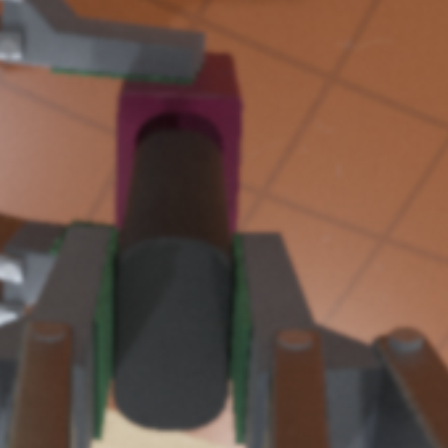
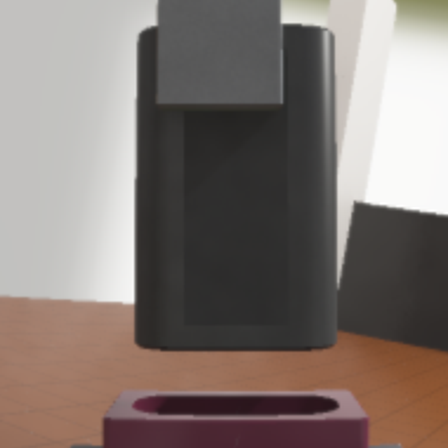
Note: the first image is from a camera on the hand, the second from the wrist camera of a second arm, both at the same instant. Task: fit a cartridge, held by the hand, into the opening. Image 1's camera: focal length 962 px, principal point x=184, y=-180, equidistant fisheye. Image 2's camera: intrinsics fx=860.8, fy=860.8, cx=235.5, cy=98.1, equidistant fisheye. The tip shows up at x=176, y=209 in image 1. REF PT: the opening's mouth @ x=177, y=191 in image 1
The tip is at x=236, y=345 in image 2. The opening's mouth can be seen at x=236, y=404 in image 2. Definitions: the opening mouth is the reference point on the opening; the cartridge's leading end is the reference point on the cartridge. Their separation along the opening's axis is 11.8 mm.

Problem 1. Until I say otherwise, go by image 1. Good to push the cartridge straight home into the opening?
Yes. It's lined up and straight, so guide it straight in.
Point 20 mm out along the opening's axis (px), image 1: x=176, y=223
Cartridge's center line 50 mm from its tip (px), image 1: x=173, y=313
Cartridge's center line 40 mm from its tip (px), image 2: x=236, y=139
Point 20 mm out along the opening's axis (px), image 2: x=236, y=303
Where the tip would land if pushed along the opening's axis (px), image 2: x=236, y=404
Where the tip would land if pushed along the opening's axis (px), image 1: x=177, y=191
